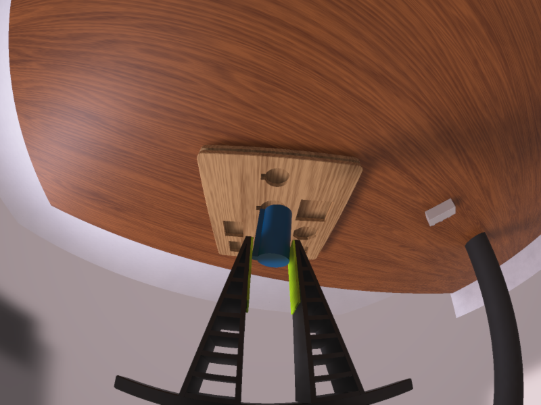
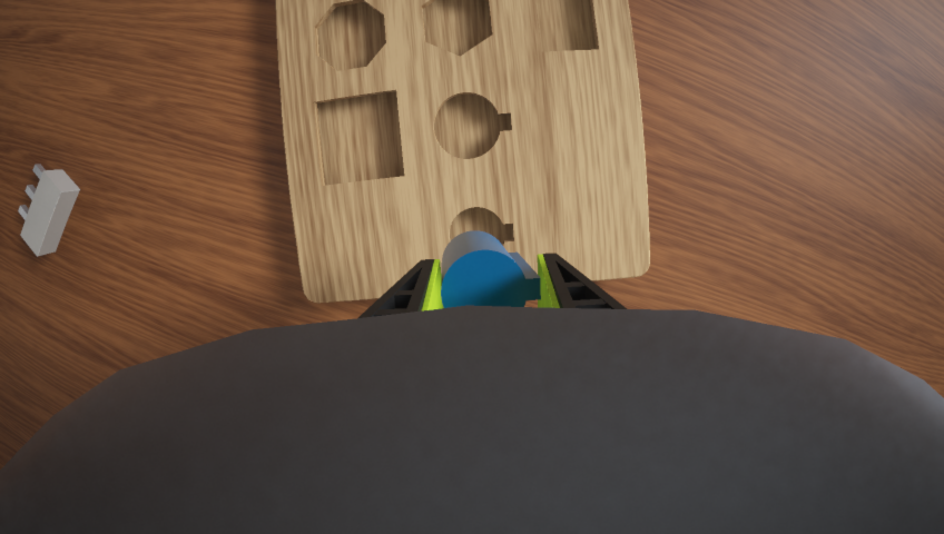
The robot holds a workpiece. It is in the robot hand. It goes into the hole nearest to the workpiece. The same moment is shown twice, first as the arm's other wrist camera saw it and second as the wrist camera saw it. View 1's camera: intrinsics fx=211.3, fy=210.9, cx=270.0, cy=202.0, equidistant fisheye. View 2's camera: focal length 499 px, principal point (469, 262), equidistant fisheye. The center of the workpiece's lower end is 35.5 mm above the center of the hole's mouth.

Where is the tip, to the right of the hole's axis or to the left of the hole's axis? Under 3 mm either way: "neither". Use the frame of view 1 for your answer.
neither
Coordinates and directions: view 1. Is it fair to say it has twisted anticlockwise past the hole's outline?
No
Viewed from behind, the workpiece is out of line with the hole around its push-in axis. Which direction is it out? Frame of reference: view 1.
Clockwise
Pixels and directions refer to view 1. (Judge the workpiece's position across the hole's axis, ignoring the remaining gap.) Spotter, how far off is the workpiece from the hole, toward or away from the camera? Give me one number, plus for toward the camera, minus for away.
+2.5 mm
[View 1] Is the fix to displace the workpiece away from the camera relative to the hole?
Yes
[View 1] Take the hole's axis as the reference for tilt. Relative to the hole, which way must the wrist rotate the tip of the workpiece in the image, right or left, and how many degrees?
Left, 5 degrees
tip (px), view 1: (278, 213)
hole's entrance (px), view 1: (277, 177)
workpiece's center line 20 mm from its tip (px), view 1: (275, 241)
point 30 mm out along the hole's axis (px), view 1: (277, 209)
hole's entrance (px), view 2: (476, 235)
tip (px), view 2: (474, 263)
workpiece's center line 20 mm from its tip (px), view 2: (480, 279)
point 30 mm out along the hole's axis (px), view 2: (474, 250)
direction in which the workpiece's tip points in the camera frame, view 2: [-0.05, -0.18, 0.98]
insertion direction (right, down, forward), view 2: [0.04, -0.19, 0.98]
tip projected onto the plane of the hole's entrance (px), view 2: (477, 243)
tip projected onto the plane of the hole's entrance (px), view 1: (277, 175)
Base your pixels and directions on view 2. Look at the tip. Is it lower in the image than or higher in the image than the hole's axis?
lower
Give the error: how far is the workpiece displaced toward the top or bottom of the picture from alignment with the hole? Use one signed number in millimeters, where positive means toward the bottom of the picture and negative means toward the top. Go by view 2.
+2.6 mm
